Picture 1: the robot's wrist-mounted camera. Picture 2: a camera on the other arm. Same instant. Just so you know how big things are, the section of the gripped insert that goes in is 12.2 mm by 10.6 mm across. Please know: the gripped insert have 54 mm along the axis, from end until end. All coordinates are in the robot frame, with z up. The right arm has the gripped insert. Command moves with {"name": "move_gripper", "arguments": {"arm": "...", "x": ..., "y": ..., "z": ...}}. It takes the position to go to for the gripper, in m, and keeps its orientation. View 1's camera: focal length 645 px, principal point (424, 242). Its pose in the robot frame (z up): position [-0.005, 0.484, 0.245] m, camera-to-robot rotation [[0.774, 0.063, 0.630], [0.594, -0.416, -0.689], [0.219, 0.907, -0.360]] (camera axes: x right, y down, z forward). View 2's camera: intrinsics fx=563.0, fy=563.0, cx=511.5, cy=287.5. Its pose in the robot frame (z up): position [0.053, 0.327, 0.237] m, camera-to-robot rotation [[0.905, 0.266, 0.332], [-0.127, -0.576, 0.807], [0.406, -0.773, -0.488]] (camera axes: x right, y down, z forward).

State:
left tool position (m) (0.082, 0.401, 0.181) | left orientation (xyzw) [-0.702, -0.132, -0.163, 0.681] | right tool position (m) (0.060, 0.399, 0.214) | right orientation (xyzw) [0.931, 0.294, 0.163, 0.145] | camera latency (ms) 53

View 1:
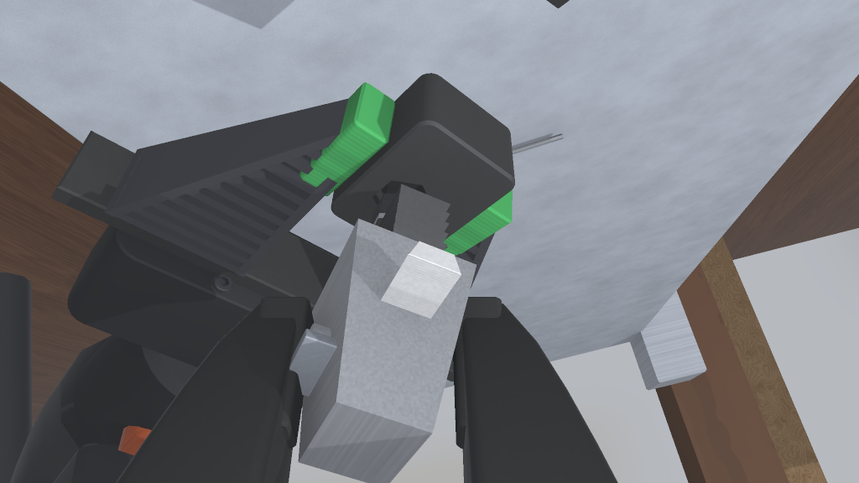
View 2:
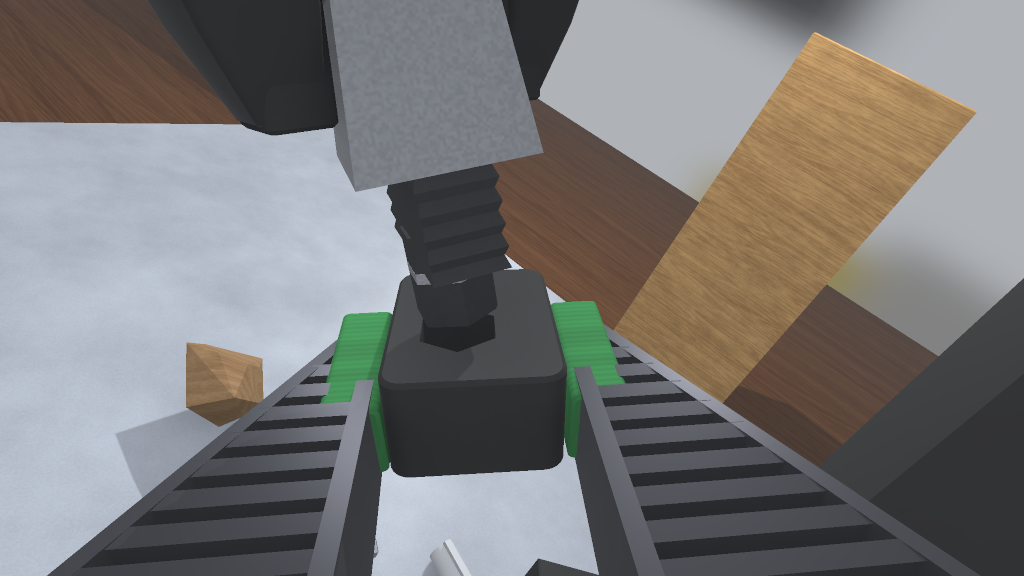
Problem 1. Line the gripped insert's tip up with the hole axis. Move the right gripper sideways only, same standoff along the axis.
{"name": "move_gripper", "arguments": {"arm": "right", "x": 0.060, "y": 0.399, "z": 0.214}}
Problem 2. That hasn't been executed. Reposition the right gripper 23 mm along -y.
{"name": "move_gripper", "arguments": {"arm": "right", "x": 0.060, "y": 0.376, "z": 0.214}}
